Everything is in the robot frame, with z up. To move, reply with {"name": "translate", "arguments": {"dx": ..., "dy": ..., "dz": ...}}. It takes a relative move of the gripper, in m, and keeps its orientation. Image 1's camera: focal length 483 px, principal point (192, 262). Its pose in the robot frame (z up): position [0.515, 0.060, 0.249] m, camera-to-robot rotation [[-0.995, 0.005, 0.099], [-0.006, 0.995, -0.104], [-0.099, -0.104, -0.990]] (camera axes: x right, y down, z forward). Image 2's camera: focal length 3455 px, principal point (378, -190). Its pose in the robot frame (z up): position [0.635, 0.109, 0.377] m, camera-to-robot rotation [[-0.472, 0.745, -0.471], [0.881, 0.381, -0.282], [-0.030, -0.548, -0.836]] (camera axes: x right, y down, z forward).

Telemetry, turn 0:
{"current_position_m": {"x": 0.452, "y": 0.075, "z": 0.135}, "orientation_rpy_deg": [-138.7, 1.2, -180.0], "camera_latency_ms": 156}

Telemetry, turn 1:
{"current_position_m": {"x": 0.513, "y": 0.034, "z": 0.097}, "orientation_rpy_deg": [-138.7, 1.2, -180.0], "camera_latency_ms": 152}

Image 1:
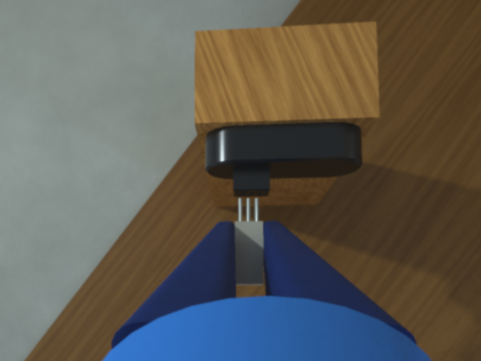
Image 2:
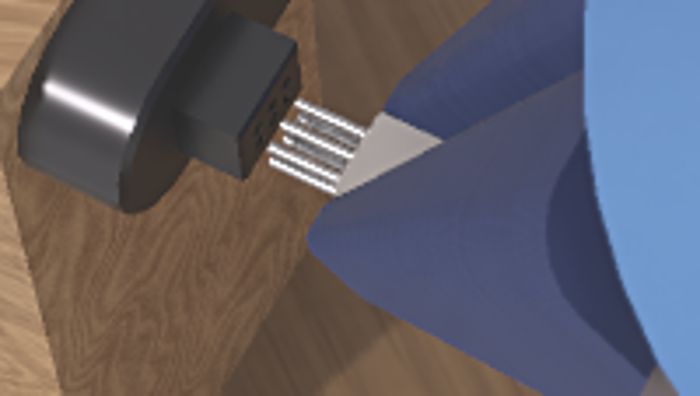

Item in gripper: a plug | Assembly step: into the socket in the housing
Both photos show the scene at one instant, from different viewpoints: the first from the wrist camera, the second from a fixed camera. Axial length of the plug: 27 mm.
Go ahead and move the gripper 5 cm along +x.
{"name": "translate", "arguments": {"dx": 0.050, "dy": 0.000, "dz": 0.000}}
